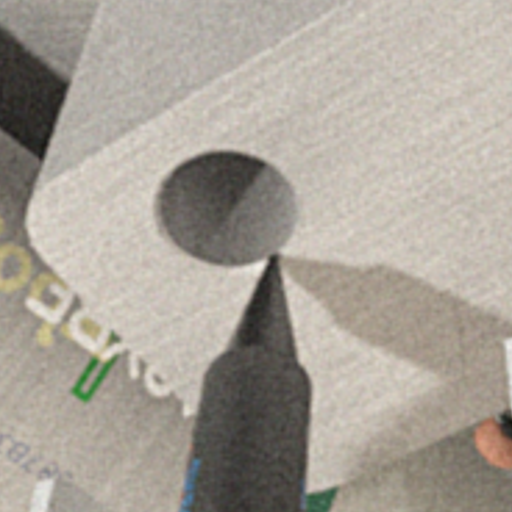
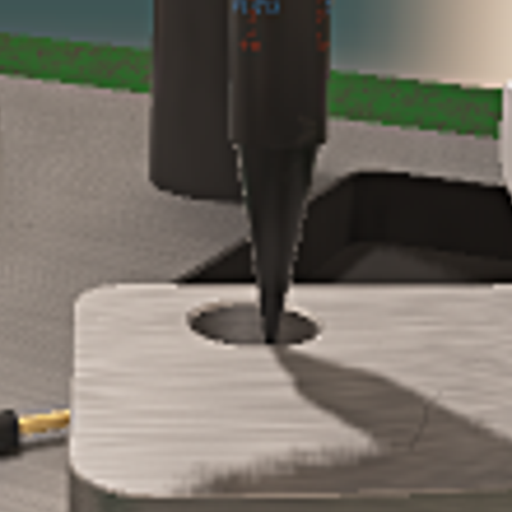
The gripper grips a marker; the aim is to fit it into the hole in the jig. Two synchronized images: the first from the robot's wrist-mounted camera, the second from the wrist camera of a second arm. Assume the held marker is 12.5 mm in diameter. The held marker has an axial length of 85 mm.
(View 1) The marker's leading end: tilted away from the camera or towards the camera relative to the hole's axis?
Away
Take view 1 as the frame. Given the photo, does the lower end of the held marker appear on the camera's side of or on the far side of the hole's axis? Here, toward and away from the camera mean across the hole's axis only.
Far side
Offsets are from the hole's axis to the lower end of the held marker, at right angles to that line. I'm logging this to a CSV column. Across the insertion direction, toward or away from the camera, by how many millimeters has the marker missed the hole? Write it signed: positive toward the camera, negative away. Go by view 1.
-6.1
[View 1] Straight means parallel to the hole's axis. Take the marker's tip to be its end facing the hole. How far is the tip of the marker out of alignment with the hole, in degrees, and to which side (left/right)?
3 degrees, right
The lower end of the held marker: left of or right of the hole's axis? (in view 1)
Right
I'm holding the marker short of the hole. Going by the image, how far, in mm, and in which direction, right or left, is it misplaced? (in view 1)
6.2 mm, right
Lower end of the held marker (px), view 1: x=273, y=257
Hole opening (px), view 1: x=228, y=214
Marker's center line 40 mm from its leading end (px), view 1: x=247, y=470
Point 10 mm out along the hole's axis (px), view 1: x=224, y=260
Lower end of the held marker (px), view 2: x=270, y=343
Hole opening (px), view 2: x=255, y=322
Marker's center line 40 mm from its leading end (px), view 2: x=280, y=35
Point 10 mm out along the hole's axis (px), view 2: x=258, y=252
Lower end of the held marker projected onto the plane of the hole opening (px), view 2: x=270, y=345
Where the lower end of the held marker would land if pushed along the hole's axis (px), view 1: x=273, y=257
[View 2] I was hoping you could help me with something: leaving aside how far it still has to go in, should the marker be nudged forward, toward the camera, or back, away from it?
back
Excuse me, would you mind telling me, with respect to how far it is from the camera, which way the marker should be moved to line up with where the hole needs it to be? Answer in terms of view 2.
Farther from the camera
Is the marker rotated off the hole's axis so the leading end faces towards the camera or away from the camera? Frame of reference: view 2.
Towards
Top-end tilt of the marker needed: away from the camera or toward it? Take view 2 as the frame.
The top end needs tilting 3° toward the camera.
